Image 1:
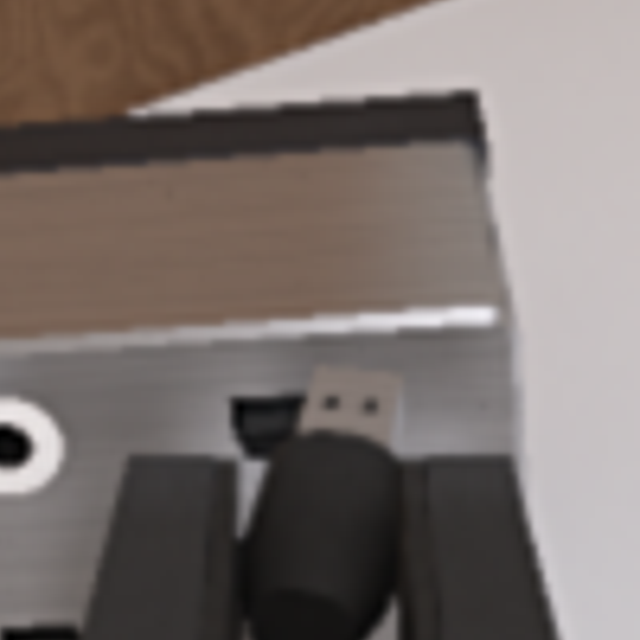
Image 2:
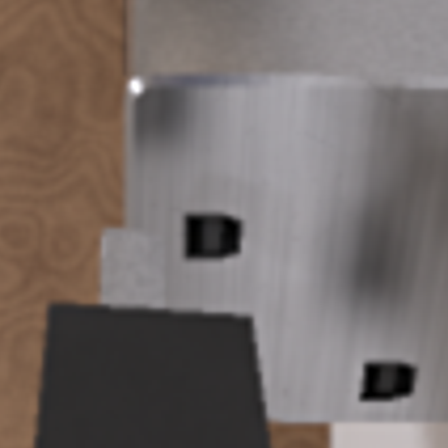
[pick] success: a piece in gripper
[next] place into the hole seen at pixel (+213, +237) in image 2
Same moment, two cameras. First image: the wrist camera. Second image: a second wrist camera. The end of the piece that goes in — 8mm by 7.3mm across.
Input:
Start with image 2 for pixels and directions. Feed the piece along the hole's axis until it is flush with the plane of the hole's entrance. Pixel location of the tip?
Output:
[131, 182]

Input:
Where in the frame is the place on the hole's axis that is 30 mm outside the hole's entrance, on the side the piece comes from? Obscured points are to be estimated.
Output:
[230, 425]

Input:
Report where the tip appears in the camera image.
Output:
[131, 249]

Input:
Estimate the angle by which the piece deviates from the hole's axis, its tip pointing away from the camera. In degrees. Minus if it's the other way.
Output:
-10

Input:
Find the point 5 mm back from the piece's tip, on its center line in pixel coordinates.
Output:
[131, 284]

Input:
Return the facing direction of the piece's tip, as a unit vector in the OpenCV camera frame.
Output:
[0.01, -0.62, 0.79]

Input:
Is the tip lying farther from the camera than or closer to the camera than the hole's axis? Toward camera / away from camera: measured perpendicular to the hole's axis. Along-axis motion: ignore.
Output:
closer

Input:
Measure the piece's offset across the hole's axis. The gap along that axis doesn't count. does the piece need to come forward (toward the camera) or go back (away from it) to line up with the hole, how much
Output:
back, 10.0 mm

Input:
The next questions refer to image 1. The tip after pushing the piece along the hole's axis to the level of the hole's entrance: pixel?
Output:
[357, 328]

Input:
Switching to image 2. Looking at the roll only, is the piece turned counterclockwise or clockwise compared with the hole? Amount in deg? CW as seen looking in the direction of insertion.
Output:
5 degrees clockwise

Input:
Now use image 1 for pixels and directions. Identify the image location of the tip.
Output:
[360, 401]

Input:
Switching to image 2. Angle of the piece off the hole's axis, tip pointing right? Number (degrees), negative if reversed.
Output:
0

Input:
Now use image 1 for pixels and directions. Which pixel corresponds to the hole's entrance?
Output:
[273, 428]

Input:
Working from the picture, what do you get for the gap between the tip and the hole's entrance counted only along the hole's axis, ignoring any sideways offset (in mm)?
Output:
12.5
